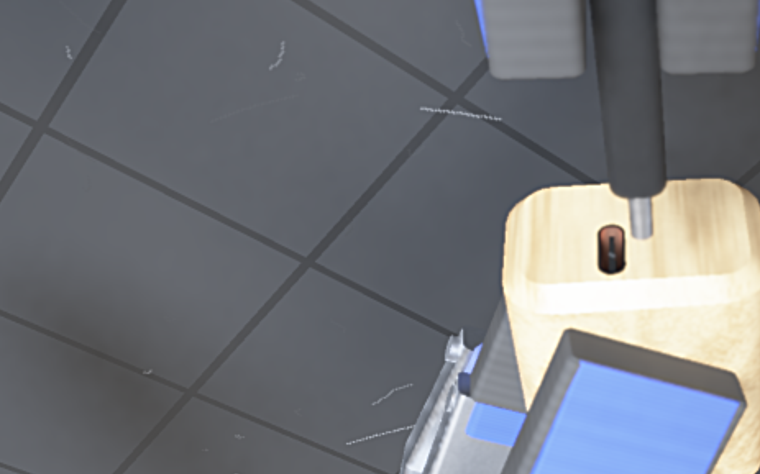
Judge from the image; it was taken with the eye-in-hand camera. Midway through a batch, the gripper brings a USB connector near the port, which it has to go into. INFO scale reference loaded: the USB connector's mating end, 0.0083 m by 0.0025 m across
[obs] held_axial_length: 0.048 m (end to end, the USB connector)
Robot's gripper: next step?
Move the USB connector 3.8 mm left and 14.0 mm away from the camera. Then push it straight in.
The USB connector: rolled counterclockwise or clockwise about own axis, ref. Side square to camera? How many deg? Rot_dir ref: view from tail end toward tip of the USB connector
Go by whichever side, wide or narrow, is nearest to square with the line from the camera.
Clockwise, 1°
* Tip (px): (641, 216)
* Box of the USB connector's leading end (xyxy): [628, 191, 653, 242]
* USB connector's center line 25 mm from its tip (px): (624, 12)
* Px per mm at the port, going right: 8.0
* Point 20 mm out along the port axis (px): (599, 120)
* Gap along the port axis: 17.4 mm
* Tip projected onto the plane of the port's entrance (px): (649, 327)
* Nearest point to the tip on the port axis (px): (600, 138)
